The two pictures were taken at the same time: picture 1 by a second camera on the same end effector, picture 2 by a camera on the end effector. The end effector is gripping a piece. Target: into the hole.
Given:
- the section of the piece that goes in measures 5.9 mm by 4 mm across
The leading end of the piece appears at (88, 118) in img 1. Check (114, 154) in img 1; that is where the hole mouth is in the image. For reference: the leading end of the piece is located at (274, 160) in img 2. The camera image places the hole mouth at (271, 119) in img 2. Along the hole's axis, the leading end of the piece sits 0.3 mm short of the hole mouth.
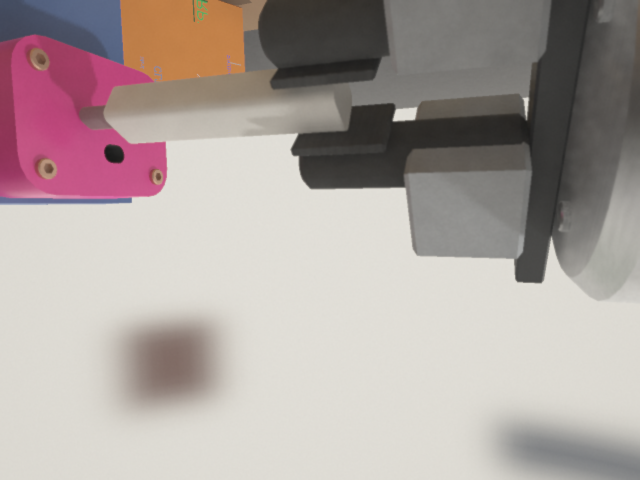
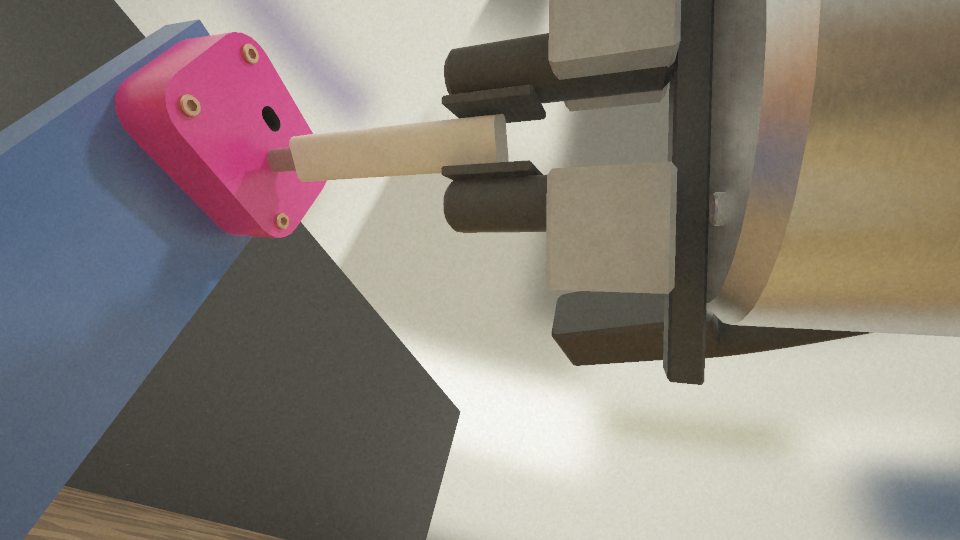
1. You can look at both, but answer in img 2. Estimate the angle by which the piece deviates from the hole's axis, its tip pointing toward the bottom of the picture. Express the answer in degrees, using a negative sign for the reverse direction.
3
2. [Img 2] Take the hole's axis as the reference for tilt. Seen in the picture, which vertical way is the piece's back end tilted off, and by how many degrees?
Up, 3°
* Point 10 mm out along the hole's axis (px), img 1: (146, 151)
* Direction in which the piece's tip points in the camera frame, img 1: [-0.95, -0.02, 0.32]
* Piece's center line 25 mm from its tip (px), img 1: (180, 110)
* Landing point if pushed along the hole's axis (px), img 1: (87, 118)
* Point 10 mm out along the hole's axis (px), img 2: (303, 116)
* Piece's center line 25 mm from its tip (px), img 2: (355, 153)
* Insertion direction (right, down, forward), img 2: [-0.95, -0.06, 0.31]
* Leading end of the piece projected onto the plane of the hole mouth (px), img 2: (273, 160)
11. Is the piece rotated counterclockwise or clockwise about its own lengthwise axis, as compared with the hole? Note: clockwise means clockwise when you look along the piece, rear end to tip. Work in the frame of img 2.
Clockwise
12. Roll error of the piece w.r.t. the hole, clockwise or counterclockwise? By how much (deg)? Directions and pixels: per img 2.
29° clockwise
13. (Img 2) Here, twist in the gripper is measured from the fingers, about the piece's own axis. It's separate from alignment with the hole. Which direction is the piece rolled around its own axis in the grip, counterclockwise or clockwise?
Counterclockwise
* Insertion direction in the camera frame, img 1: [-0.93, 0.00, 0.36]
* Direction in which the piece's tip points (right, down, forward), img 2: [-0.95, -0.02, 0.32]
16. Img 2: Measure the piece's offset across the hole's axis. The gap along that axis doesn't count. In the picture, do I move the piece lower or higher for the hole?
Move it higher in the picture.
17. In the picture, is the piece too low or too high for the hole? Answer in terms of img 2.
It's too low in the picture.
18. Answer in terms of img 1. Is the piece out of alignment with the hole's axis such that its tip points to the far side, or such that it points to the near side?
Near side
